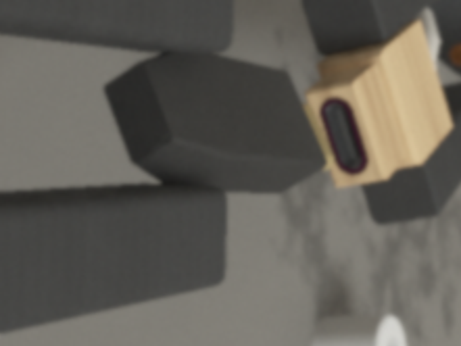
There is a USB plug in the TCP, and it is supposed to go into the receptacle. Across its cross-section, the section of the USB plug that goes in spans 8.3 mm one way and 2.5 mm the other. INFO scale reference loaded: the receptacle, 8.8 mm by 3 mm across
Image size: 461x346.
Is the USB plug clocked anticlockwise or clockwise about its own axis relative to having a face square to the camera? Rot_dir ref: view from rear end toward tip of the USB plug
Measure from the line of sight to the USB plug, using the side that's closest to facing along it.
anticlockwise

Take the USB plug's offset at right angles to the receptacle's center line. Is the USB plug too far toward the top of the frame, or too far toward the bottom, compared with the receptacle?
Too far toward the top

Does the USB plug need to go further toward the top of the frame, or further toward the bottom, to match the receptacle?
Further toward the bottom

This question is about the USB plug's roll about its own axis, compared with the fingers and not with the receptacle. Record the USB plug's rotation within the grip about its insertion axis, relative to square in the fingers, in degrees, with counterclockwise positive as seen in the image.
+30°

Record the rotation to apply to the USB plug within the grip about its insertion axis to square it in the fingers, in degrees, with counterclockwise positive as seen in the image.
-30°

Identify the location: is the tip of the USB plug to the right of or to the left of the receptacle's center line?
right

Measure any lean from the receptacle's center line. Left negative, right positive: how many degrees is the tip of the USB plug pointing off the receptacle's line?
7°

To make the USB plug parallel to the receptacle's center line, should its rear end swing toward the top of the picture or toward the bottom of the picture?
down

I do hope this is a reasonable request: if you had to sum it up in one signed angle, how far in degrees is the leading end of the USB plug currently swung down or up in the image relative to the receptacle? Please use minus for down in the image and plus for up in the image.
-23°

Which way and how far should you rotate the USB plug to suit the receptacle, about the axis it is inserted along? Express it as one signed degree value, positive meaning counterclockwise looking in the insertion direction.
-18°

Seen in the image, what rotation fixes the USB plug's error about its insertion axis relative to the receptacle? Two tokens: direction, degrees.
clockwise 18
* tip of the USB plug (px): (314, 136)
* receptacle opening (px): (344, 136)
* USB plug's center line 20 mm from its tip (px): (216, 123)
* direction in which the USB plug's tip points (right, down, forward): [0.47, 0.08, 0.88]
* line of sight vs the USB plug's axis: 29 degrees
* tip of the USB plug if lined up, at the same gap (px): (306, 171)
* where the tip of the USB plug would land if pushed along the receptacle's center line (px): (352, 104)
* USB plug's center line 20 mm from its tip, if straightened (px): (234, 206)
